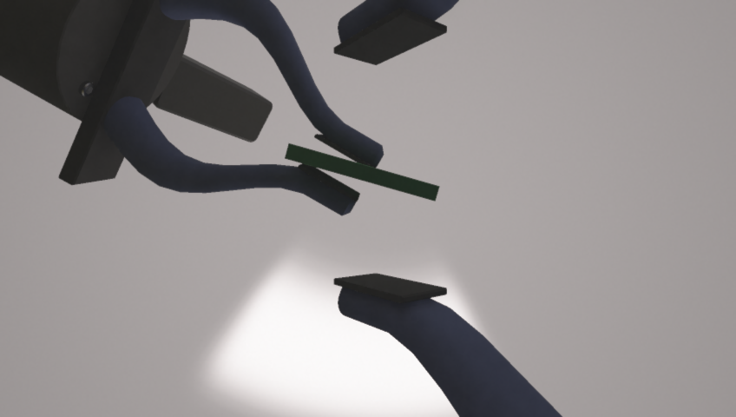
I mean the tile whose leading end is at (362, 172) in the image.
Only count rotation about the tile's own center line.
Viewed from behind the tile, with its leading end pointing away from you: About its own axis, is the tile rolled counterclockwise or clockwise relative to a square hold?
clockwise

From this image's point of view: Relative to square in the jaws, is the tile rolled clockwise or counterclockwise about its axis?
counterclockwise

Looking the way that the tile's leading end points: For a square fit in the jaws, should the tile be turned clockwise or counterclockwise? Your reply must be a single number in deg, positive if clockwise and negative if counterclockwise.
-14
